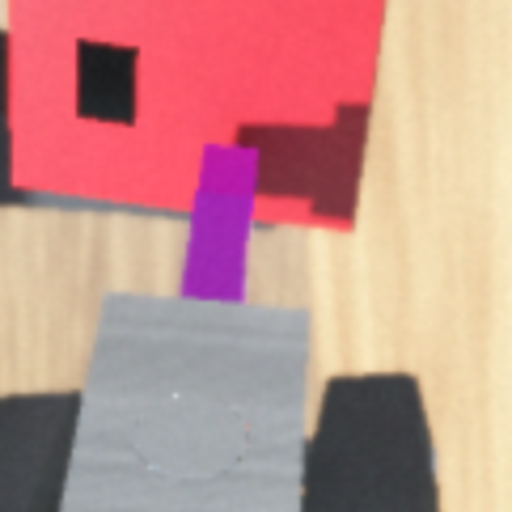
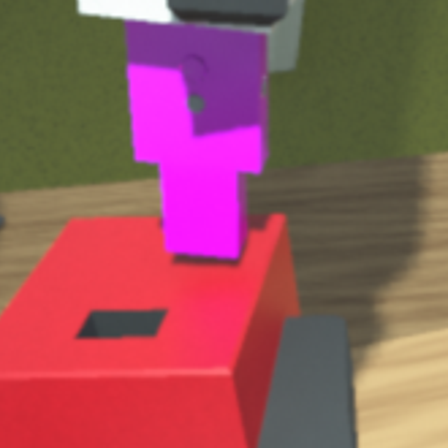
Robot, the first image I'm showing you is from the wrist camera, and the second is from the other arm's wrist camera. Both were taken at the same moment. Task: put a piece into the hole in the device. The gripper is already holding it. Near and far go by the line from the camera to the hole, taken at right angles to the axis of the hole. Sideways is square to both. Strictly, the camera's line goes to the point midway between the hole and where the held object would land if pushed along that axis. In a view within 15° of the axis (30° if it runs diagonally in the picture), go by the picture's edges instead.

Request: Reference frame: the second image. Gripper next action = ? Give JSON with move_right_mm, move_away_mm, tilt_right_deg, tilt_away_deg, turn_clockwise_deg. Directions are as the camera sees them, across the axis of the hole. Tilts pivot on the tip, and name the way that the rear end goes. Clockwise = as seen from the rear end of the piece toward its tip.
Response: {"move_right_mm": -9.1, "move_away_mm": -7.7, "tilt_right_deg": -8, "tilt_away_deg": 0, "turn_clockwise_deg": 0}

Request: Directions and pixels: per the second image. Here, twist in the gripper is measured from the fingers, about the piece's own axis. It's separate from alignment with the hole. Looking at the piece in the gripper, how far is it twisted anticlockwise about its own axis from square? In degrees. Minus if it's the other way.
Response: -17

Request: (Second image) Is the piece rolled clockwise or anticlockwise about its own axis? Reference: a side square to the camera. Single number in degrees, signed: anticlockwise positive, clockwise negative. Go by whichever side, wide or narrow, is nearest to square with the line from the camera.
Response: -14
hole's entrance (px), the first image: [106, 83]
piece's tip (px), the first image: [229, 176]
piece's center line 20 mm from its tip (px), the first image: [208, 342]
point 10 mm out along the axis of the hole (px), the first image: [82, 143]
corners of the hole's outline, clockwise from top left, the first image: [76, 37], [138, 47], [136, 127], [75, 118]
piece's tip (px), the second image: [207, 245]
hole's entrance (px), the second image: [122, 323]
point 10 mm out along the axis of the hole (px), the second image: [95, 226]
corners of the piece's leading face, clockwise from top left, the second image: [177, 232], [246, 238], [238, 258], [166, 251]
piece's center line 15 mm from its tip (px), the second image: [201, 96]
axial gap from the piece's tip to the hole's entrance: 2 mm
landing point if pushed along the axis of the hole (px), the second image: [211, 264]
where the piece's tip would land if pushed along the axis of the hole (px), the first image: [232, 163]

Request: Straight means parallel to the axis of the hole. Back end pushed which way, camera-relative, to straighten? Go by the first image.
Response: Toward the camera.
